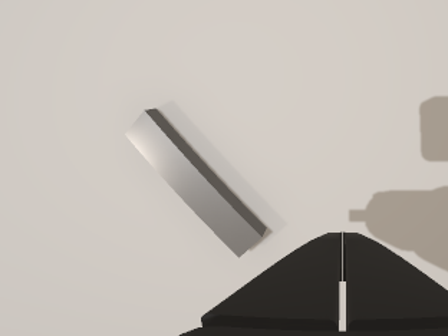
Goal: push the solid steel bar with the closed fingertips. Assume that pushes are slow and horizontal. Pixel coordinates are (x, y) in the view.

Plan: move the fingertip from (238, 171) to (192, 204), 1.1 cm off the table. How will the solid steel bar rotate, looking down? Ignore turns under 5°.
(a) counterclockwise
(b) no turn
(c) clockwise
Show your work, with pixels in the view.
In the view, it goes mostly left.
The center of mass is at (194, 182).
The push's line passes below the center of mass.
Pushing left, below the center of mass, turns it clockwise.
Answer: c
